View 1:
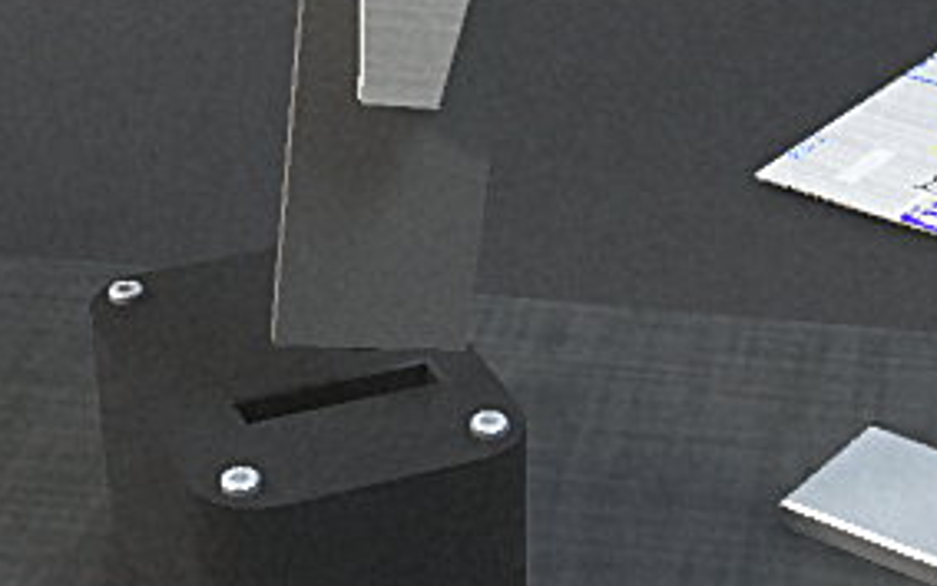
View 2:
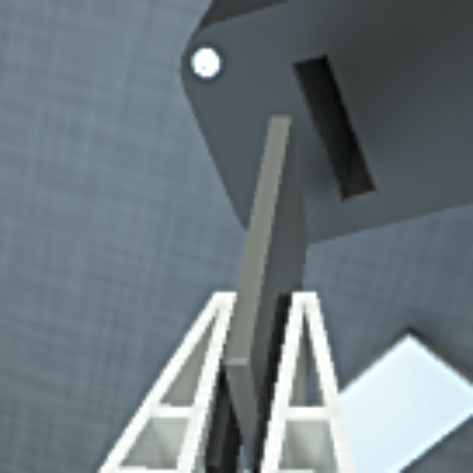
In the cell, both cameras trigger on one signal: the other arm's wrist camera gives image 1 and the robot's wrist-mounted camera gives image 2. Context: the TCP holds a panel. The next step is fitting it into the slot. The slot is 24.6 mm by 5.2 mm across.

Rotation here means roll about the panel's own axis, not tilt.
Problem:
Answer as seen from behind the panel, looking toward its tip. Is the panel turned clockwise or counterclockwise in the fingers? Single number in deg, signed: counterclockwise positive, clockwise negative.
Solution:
2
